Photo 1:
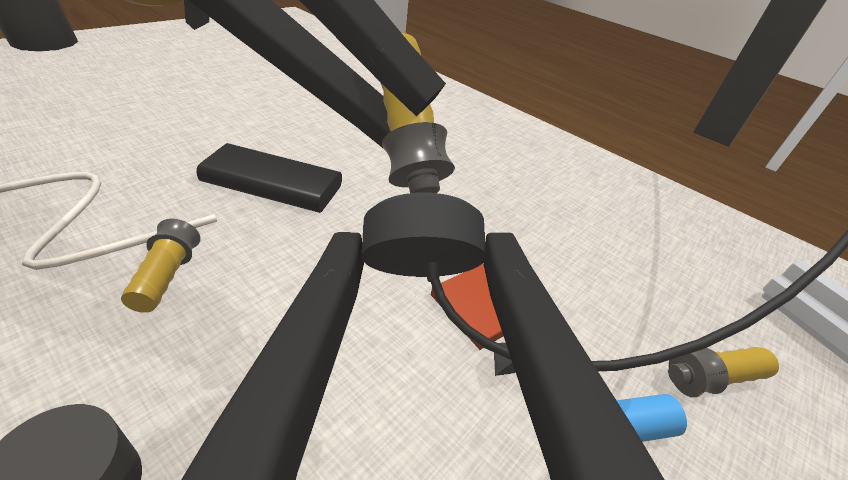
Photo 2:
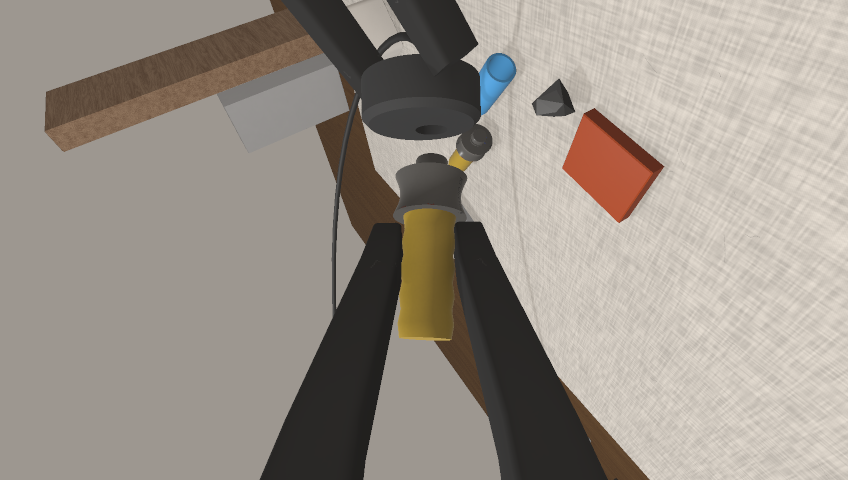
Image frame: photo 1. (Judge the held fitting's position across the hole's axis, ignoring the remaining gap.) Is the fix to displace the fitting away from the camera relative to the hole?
Yes
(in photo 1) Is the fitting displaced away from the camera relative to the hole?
No
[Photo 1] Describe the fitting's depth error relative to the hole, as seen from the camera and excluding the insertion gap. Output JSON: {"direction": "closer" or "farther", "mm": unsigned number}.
{"direction": "closer", "mm": 1.4}
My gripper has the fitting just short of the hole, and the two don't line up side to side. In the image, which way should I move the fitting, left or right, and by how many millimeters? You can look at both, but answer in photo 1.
Right, 2.8 mm
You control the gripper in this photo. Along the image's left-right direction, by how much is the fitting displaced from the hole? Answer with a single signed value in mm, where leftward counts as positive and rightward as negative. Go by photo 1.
+2.8 mm
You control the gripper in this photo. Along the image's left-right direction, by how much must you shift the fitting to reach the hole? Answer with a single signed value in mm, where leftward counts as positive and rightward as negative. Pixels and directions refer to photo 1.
-2.8 mm
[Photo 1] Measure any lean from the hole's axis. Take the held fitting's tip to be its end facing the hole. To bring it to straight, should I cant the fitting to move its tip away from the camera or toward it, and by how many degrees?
Tip toward the camera, 9°
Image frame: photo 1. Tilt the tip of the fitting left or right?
Left
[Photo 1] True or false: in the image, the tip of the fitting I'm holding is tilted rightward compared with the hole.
True
